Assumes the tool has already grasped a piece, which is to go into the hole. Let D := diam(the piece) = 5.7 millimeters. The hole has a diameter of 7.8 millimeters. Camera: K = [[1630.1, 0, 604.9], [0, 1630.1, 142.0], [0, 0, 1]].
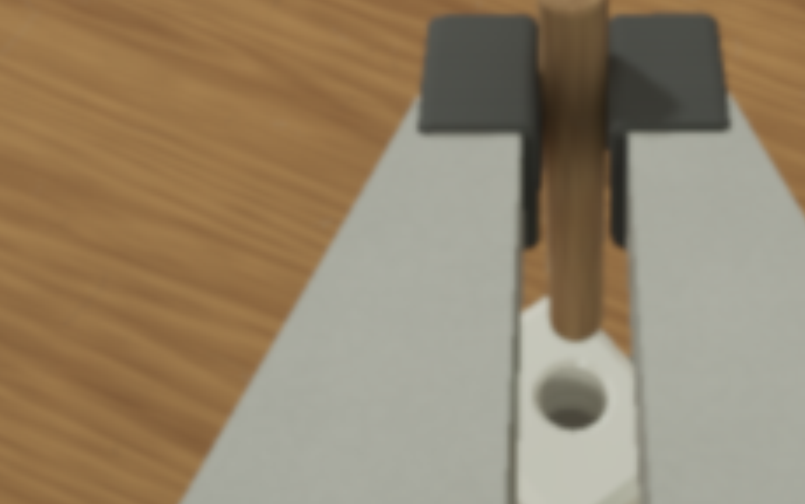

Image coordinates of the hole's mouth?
(573, 396)

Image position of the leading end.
(575, 320)

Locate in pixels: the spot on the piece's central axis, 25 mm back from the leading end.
(574, 185)

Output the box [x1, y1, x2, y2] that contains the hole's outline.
[537, 363, 608, 428]

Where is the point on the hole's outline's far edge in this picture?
(575, 364)

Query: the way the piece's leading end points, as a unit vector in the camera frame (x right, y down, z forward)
[-0.01, 0.59, 0.81]

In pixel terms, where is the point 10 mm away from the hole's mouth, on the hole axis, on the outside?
(576, 353)

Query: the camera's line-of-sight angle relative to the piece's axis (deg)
29.8

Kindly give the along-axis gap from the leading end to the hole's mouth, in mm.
10.3

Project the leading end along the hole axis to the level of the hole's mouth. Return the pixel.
(572, 364)

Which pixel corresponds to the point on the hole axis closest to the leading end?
(576, 352)

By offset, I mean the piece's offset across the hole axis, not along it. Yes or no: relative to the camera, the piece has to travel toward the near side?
Yes

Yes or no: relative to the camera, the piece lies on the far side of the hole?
Yes

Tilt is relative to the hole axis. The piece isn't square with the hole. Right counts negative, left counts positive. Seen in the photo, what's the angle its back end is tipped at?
2.5°

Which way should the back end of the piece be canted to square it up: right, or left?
It should be canted right.

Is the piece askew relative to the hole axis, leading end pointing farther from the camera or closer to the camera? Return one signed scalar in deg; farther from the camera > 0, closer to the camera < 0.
-1.5

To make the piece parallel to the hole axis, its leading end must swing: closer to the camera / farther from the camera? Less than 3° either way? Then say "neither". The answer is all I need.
neither

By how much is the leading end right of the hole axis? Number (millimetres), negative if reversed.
-0.4
